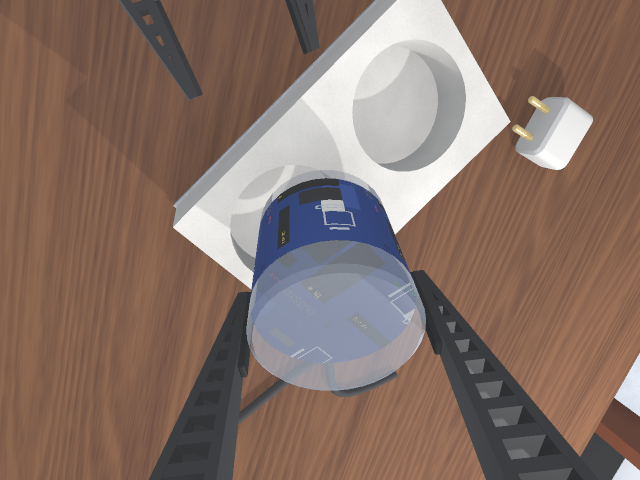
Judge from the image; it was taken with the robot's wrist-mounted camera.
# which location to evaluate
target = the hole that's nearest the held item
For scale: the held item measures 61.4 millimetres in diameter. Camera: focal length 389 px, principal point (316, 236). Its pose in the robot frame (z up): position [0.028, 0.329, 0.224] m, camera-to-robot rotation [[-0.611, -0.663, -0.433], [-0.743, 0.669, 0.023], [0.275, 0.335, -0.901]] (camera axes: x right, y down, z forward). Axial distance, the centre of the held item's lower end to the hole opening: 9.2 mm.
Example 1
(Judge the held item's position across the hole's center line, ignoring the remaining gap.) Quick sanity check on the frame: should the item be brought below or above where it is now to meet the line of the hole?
Below
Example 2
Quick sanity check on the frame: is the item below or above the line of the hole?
Above
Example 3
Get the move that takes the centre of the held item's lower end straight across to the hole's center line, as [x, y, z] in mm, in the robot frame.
[6.7, 11.6, 0.0]
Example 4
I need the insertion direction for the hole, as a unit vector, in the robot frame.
[0.00, 0.00, -1.00]
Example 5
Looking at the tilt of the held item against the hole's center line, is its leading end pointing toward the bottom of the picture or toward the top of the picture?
Up
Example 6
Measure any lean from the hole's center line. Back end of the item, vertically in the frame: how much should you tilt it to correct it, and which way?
13°, up
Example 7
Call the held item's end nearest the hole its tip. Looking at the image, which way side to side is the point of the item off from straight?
Right
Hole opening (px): (293, 226)
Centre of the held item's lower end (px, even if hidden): (323, 225)
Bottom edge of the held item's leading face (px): (322, 271)
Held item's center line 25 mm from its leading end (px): (327, 256)
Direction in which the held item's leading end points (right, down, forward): [-0.05, -0.56, 0.83]
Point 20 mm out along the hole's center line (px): (302, 240)
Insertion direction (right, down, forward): [-0.27, -0.34, 0.90]
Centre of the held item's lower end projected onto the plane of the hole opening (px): (318, 220)
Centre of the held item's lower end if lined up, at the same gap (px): (297, 232)
